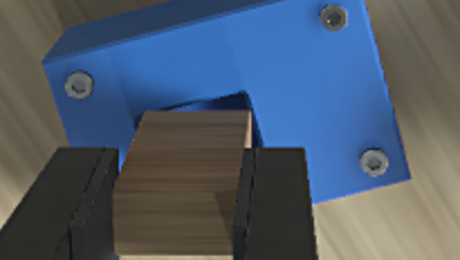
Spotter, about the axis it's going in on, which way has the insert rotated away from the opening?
Clockwise
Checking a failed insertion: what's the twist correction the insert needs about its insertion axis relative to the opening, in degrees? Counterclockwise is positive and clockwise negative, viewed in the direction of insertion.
15°
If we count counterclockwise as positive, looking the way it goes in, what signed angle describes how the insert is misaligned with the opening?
-15°
